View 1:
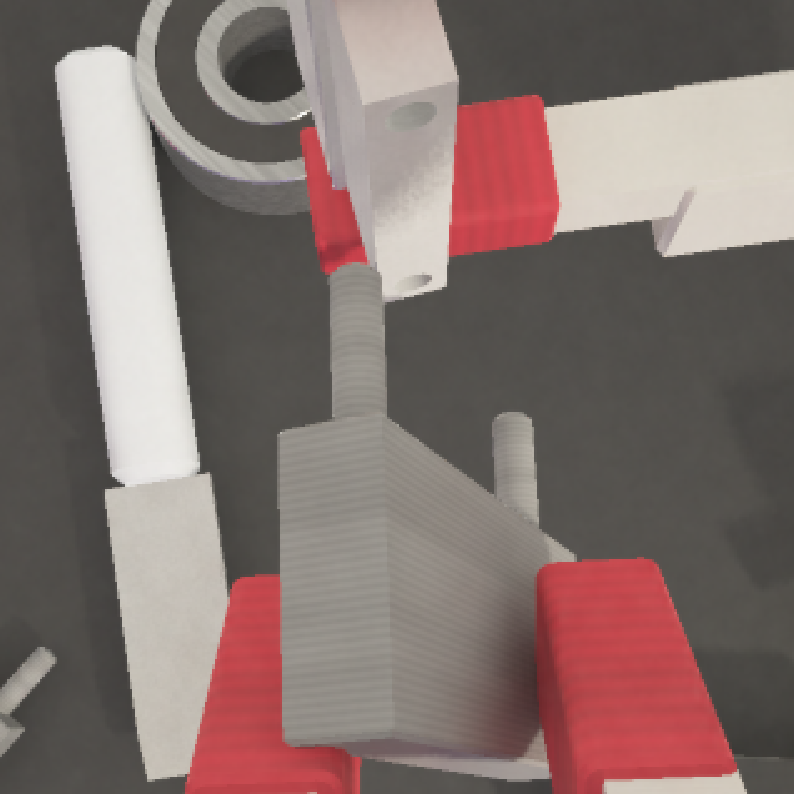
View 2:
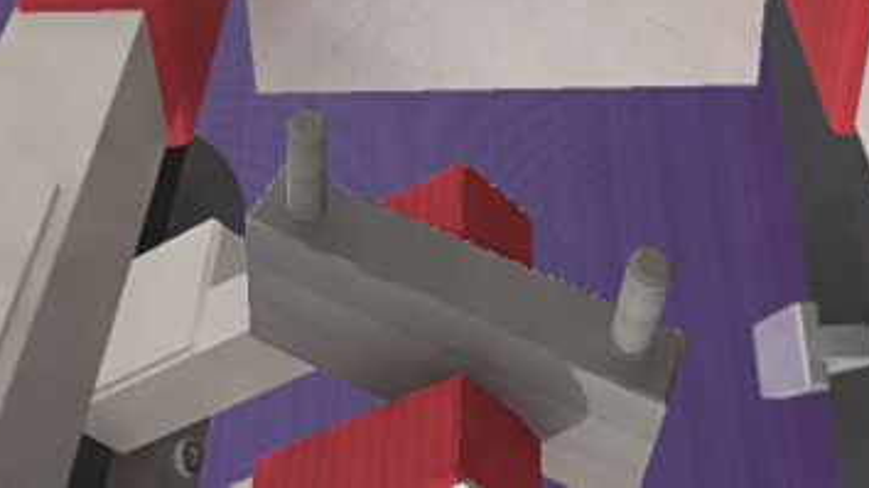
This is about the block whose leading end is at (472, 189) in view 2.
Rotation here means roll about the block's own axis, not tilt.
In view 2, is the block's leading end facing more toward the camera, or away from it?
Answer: toward
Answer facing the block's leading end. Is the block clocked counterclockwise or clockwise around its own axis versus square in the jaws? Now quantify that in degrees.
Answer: clockwise, 23°
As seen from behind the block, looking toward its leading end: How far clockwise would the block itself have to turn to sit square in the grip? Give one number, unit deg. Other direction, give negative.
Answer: 23
